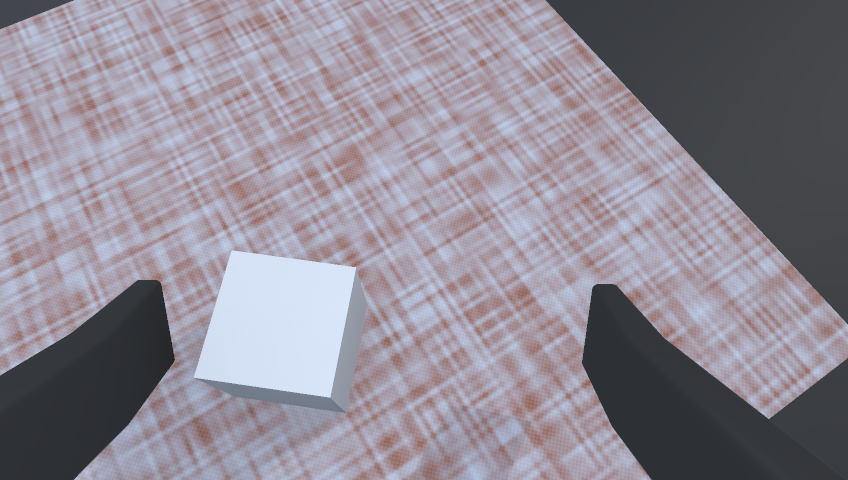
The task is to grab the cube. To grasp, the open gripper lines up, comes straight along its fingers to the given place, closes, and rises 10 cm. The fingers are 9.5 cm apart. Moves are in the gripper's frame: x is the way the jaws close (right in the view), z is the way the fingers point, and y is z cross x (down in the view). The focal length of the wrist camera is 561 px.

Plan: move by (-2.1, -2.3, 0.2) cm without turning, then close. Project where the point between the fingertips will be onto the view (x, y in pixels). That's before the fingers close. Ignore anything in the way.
(279, 224)

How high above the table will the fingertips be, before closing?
3.8 cm

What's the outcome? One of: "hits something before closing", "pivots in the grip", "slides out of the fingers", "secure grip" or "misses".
misses

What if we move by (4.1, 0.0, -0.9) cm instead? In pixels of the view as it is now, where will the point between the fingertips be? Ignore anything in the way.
(566, 346)

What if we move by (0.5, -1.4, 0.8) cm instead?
(403, 256)

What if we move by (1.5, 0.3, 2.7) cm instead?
(441, 283)

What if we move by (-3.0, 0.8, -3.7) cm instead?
(187, 478)

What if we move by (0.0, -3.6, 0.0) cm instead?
(375, 170)

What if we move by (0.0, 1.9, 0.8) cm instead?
(380, 372)
